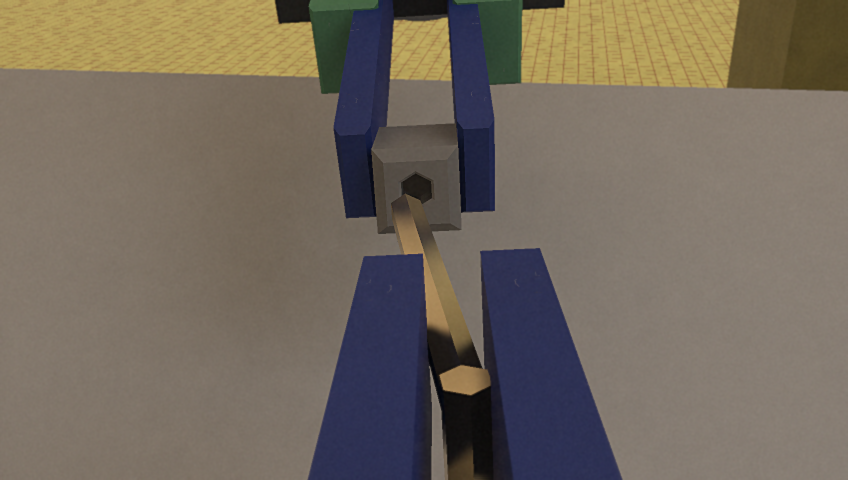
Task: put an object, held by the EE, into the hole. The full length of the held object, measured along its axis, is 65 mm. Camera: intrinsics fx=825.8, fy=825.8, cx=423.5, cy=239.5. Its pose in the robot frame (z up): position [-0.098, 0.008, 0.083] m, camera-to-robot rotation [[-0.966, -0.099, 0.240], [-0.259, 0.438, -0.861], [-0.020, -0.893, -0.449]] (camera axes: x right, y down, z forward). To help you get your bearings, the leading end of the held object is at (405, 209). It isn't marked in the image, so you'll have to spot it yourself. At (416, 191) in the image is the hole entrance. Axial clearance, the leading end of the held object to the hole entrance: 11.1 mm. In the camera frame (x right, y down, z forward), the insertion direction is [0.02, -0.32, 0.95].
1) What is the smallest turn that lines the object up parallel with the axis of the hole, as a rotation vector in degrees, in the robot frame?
[3, 2, -8]
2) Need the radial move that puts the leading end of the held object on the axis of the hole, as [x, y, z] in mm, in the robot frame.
[-1.5, -0.4, 0.2]
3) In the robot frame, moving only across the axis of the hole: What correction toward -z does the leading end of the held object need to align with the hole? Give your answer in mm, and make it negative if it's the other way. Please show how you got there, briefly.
Move to the right ≈ 1.5 mm, along [-0.97, -0.23, -0.13]
Move away from the viewer ≈ -0.4 mm, along [0.09, 0.17, -0.98]
z: 1.5 × -0.13 + -0.4 × -0.98 = 0.2 mm
Answer: -0.2
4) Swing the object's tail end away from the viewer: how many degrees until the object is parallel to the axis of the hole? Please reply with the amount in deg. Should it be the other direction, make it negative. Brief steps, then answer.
If it were straight, the object would be seen about 17° from end-on
It's seen about 20° from end-on
Its tail end leans 20 - 17 = 3° away from the viewer, so its tip points toward the viewer
Answer: -3
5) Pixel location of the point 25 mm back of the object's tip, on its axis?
(423, 265)
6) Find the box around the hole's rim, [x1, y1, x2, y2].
[400, 175, 431, 206]
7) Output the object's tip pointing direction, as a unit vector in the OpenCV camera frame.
[-0.12, -0.37, 0.92]
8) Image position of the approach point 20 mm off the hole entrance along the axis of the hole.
(413, 223)
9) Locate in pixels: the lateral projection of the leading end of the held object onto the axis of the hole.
(414, 207)
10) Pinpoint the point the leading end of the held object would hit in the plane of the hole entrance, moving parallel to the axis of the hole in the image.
(408, 192)
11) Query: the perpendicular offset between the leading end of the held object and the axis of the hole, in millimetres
1.6
